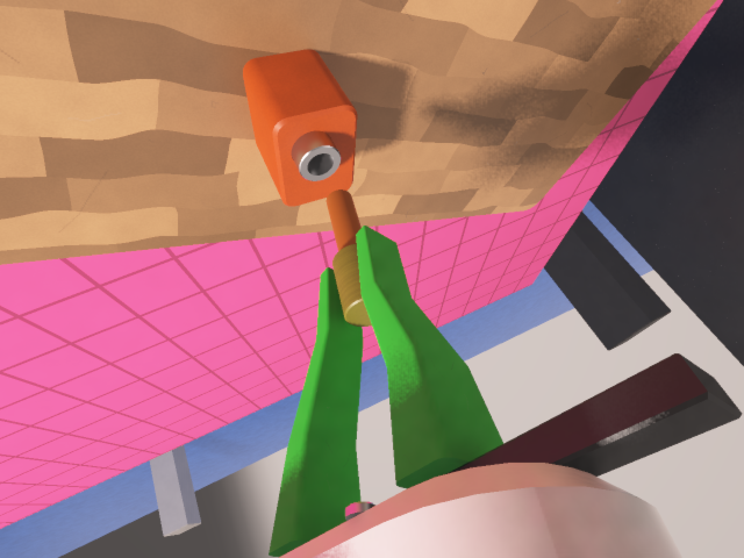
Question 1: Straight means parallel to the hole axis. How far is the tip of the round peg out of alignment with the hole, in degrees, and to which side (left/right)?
9 degrees, right
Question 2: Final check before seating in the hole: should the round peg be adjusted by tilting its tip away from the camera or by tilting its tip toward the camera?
It should be adjusted by tilting its tip 12° toward the camera.
